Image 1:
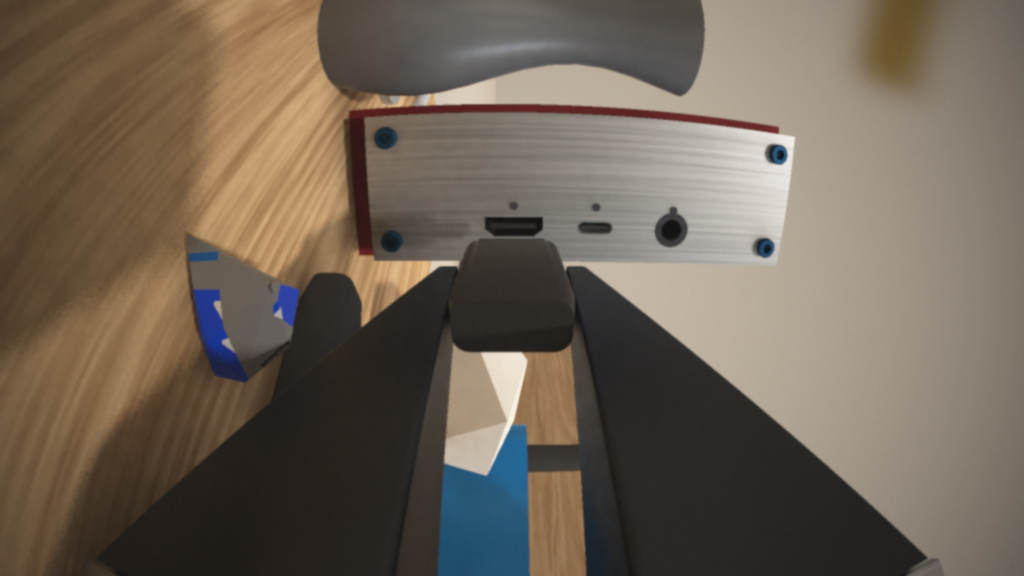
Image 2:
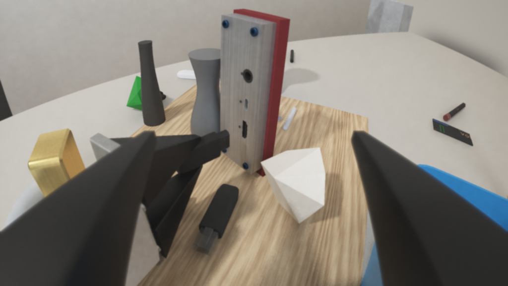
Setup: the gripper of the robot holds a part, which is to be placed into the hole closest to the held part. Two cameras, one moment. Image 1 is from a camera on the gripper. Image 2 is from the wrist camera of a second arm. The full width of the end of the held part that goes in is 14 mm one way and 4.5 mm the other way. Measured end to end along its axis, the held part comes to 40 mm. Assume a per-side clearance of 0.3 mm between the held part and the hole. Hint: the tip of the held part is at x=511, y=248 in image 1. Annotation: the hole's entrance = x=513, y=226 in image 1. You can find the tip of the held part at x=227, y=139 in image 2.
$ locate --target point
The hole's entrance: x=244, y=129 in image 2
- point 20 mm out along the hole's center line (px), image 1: x=514, y=250
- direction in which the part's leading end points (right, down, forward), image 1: [0.00, -0.35, 0.94]
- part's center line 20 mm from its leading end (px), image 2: x=203, y=150
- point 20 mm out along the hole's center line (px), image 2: x=222, y=140
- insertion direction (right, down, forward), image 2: [0.72, -0.38, 0.58]
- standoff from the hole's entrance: 16 mm
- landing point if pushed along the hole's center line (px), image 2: x=245, y=130
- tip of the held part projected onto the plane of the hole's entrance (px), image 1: x=511, y=229

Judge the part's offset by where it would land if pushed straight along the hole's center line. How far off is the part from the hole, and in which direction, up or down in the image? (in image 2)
1 mm down

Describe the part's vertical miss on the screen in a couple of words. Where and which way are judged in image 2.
Too far down

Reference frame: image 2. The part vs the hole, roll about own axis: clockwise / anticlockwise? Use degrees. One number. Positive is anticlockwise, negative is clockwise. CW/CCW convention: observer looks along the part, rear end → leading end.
0

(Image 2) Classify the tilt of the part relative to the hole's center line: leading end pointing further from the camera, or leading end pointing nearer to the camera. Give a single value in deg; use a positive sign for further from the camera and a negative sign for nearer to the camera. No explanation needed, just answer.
-1

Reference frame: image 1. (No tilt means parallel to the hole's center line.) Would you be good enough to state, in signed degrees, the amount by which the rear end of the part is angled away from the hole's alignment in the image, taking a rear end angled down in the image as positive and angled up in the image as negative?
-2°

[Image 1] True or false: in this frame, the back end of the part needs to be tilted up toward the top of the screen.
False
